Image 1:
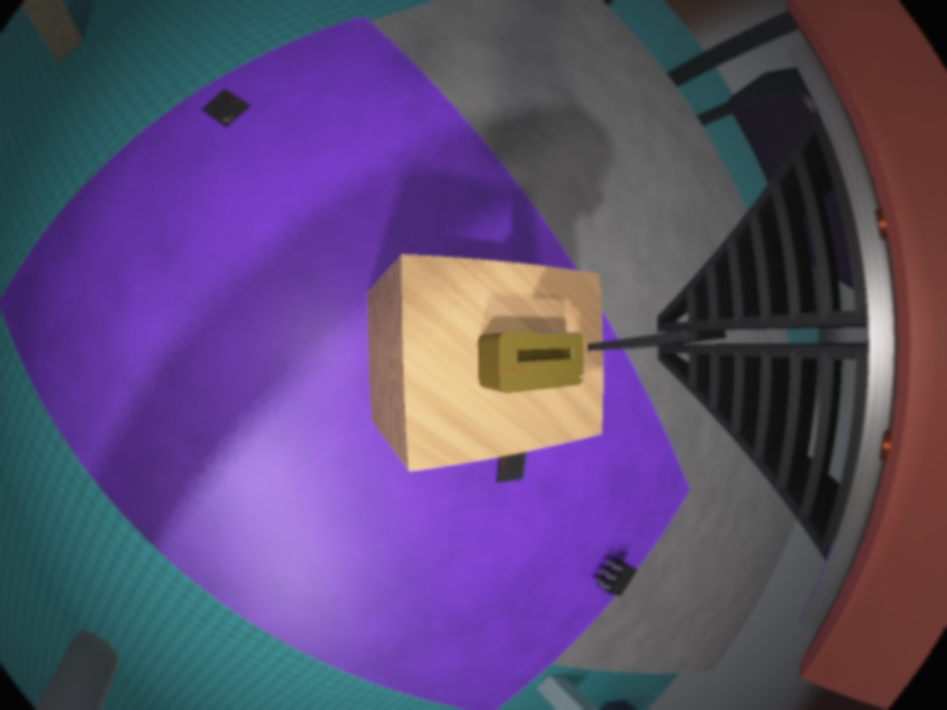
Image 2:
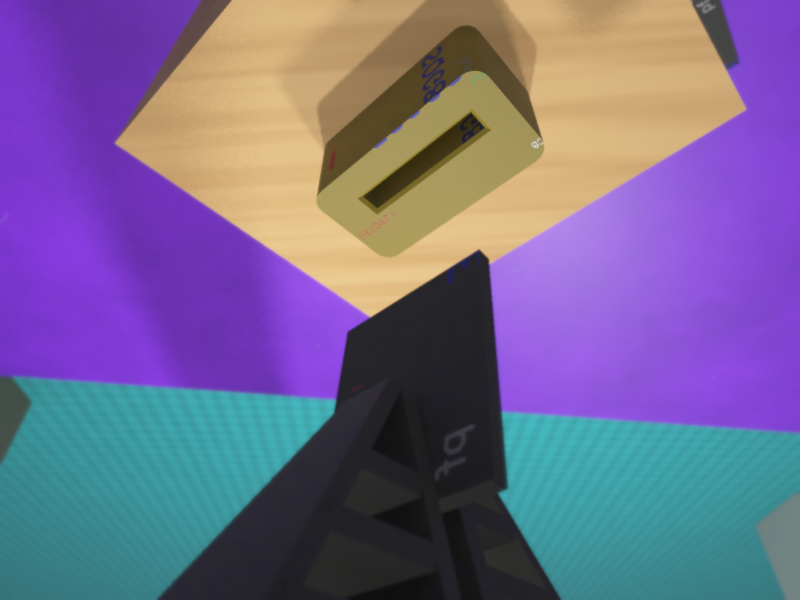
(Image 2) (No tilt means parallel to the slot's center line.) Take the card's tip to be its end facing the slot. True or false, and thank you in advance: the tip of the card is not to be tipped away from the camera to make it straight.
True
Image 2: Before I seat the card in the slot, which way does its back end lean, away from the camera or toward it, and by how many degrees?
Toward the camera, by 4 degrees.
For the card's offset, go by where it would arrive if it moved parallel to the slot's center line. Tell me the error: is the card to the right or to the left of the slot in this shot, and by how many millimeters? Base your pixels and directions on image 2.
To the left, 2 millimeters
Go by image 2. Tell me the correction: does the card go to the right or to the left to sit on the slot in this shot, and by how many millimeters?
To the right, 2 millimeters
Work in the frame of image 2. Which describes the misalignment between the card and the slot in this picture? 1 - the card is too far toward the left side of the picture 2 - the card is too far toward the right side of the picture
1
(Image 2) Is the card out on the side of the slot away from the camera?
No
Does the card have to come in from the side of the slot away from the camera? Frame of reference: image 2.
No
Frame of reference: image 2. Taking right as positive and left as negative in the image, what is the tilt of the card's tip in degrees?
3°
